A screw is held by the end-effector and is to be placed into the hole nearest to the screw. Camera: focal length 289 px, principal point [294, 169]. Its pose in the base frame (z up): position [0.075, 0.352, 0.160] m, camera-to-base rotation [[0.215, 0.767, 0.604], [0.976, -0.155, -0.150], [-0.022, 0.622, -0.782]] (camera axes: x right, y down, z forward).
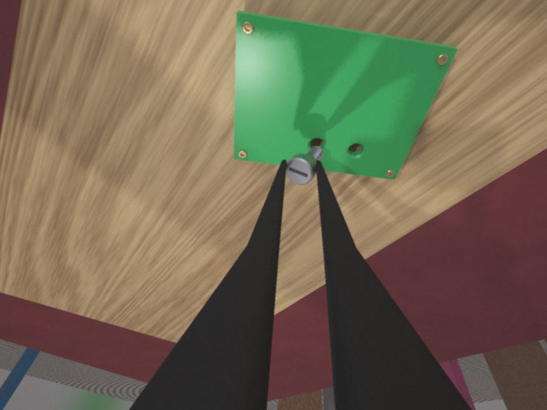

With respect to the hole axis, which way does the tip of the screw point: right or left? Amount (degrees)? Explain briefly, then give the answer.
Tip at [317, 152]
20 mm back along its center line: [304, 166]
If it were straight, that would be at [319, 174]
The difference has a component of 14.2 px left
At about 1.91 px/mm, that's 14.2 / 1.91 = 7.4 mm
Its rear end leans asin(7.4 / 20) = 22° that way, so its tip points right
=> right, 22°
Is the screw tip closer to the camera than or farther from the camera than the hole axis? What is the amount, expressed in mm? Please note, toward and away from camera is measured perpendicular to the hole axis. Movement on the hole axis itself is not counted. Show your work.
Tip at [317, 152], hole at [316, 145]
Gap along the axis ≈ 7.4 mm
Pushed straight in, it lands at [317, 145]
Its miss has a component of 0.5 px closer to the camera
Scale that way ≈ 1.39 px/mm
Offset = 0.5 / 1.39 = 0.4 mm
=> closer, 0.4 mm
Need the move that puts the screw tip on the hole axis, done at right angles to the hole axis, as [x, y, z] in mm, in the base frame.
[0.4, -0.1, 0.0]
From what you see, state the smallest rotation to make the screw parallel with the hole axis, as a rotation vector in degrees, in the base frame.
[-20, 16, 0]
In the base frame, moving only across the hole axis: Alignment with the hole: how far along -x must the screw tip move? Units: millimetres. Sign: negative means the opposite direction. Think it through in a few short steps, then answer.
Move right ≈ -0.1 mm, along [0.11, 0.99, 0.00]
Move farther from the camera ≈ 0.4 mm, along [0.99, -0.11, 0.00]
x: -0.1 × 0.11 + 0.4 × 0.99 = 0.4 mm
=> -0.4
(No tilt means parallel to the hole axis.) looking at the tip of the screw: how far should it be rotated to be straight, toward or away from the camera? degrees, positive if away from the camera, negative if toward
-14°
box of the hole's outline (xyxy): [309, 139, 324, 151]
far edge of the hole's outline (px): [317, 151]
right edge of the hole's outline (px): [324, 145]
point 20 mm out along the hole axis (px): [318, 166]
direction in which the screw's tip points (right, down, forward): [0.41, -0.41, 0.81]
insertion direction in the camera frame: [0.02, -0.62, 0.78]
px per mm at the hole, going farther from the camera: 1.4
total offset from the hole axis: 0.4 mm
